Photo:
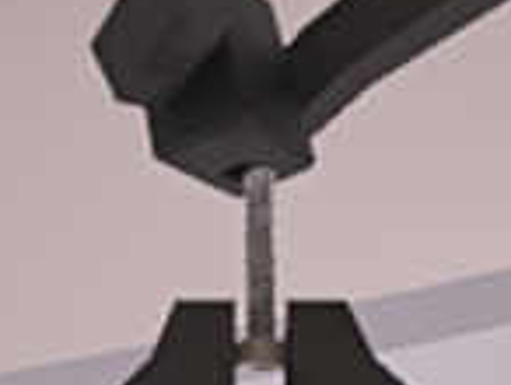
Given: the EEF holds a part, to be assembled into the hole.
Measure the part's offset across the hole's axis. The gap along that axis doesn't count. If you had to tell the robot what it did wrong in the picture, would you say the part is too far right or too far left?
I'd say it's too far right.

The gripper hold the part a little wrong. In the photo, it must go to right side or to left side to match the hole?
Left side

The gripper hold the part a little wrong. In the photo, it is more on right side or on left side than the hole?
Right side

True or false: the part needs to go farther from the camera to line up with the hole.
True

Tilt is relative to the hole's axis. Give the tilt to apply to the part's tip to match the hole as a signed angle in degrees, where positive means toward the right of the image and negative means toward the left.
-11.8°

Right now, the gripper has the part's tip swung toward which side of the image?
Right
